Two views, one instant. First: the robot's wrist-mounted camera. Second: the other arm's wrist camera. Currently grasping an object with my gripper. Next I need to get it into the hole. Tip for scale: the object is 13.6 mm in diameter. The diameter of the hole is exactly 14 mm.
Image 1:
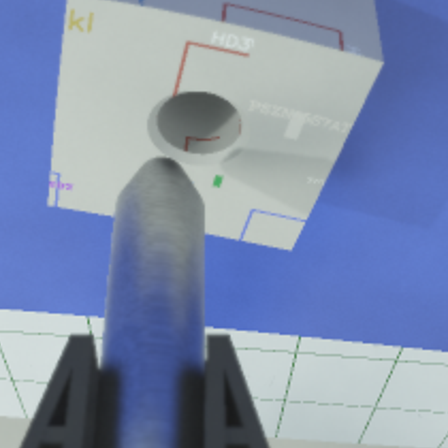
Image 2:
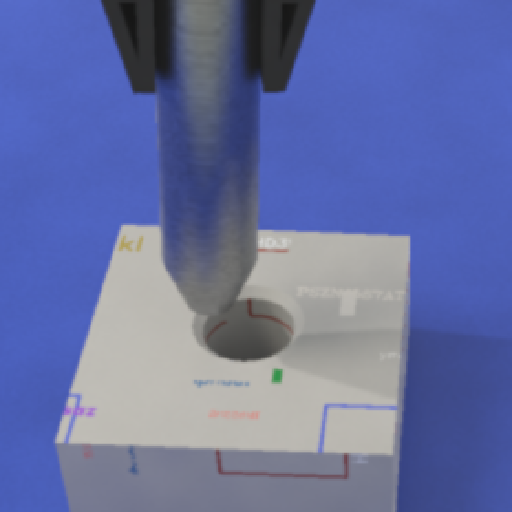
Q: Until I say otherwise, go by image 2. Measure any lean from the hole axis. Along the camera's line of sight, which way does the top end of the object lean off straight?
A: Away from the camera
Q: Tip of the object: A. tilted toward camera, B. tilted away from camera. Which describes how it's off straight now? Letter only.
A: A
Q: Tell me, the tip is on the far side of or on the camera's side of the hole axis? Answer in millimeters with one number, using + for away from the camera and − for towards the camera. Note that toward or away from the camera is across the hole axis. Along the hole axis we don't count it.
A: -2.8
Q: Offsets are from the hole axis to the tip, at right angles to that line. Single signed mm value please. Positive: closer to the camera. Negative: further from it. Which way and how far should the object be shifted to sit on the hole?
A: -2.8
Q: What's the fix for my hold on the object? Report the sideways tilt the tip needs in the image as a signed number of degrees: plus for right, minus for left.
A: 4°
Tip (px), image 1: (161, 173)
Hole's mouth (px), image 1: (198, 129)
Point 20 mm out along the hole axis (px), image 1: (187, 220)
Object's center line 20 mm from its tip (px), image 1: (157, 266)
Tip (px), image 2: (210, 300)
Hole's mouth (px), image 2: (248, 322)
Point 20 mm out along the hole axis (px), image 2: (239, 221)
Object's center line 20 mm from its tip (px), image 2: (209, 187)
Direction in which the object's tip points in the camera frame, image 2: [-0.10, 0.80, 0.59]
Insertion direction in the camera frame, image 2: [-0.04, 0.75, 0.66]
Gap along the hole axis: 7.8 mm
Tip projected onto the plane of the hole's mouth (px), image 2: (214, 338)
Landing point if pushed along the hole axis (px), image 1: (166, 140)
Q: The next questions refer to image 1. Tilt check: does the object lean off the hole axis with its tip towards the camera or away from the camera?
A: Away
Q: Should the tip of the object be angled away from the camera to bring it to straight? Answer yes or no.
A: no
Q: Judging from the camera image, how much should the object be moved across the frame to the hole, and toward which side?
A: 4.9 mm toward the right
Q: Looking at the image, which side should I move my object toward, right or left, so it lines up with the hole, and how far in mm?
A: Right, 4.9 mm
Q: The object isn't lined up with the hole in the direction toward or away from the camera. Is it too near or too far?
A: Too far
